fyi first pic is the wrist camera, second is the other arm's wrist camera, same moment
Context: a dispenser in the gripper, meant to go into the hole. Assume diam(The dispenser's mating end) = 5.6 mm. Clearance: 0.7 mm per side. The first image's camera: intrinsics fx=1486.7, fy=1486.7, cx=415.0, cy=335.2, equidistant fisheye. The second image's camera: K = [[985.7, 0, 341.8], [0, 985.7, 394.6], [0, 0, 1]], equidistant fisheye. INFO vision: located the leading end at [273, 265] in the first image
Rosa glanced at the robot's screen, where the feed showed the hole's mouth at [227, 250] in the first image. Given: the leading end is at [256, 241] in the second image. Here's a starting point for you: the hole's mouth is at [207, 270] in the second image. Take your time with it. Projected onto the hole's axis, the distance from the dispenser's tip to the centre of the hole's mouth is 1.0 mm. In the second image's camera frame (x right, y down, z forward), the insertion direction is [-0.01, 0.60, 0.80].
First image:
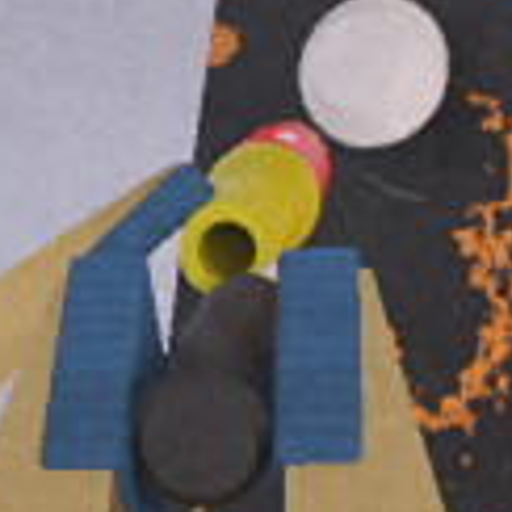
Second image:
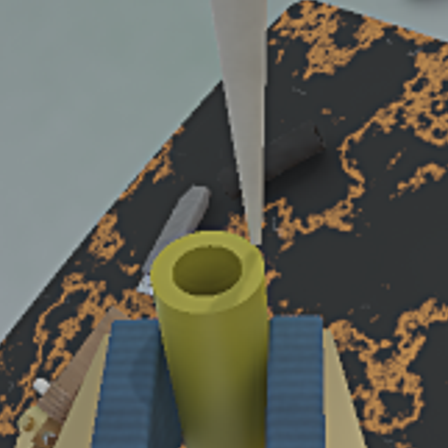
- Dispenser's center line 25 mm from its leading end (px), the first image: [257, 301]
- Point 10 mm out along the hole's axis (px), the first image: [218, 262]
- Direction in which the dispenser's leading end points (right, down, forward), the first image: [-0.04, -0.19, 0.98]
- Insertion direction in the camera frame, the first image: [-0.04, -0.19, 0.98]
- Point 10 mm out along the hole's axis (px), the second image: [196, 194]
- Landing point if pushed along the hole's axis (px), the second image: [256, 248]
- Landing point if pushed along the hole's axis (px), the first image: [273, 264]
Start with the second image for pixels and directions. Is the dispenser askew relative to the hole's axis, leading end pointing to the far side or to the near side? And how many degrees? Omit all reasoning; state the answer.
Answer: 0.0 deg
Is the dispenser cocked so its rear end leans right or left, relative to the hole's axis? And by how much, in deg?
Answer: 0.0 deg
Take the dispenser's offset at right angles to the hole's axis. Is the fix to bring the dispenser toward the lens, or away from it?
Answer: Toward the lens, 2.2 mm.
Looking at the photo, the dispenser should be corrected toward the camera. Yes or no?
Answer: Yes
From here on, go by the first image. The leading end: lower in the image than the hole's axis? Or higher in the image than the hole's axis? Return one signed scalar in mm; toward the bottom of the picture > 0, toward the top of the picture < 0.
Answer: 1.6
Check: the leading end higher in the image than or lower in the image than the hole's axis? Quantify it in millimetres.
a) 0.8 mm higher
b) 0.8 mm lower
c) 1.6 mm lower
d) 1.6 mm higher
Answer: c
